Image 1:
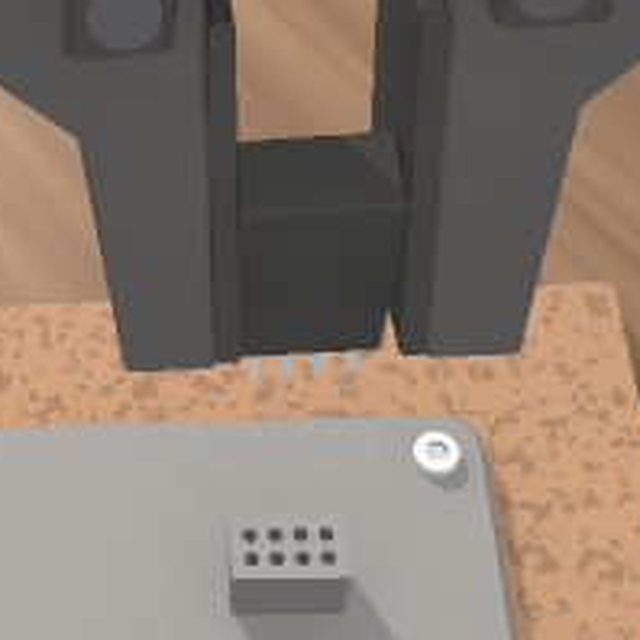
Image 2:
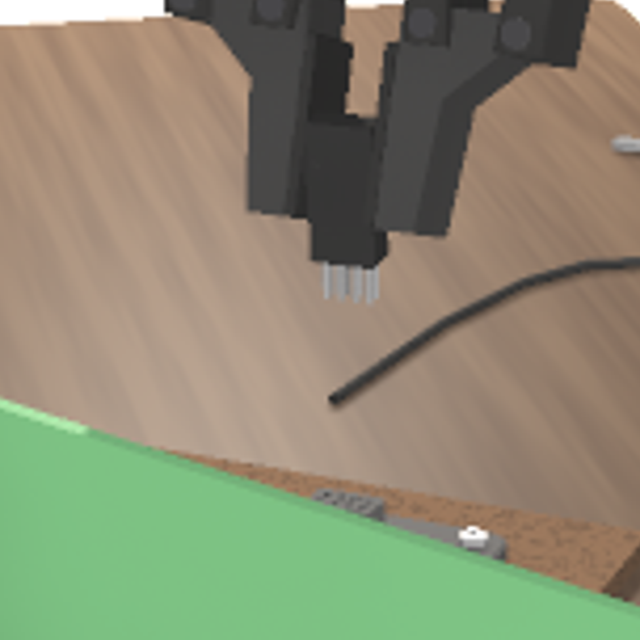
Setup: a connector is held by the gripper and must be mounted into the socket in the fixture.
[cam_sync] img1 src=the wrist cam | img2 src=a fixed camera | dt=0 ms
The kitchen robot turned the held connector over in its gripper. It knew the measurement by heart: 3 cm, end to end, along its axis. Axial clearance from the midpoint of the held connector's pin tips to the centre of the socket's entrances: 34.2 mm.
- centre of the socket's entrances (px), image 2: (345, 500)
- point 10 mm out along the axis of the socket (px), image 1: (293, 507)
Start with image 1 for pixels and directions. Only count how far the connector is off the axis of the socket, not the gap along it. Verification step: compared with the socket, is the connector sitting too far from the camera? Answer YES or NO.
YES
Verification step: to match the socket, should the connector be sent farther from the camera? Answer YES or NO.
NO
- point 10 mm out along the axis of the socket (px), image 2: (344, 444)
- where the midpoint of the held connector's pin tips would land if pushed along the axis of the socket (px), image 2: (352, 492)
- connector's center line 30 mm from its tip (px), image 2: (343, 120)
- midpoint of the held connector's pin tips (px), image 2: (351, 298)
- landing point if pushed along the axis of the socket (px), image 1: (284, 515)
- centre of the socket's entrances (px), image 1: (289, 546)
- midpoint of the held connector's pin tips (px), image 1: (301, 355)
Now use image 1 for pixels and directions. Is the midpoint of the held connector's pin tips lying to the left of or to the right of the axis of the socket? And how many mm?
left, 1 mm
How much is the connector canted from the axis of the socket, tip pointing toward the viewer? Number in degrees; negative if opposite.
-4.2
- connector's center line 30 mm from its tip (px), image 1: (319, 172)
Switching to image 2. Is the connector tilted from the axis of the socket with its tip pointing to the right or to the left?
right
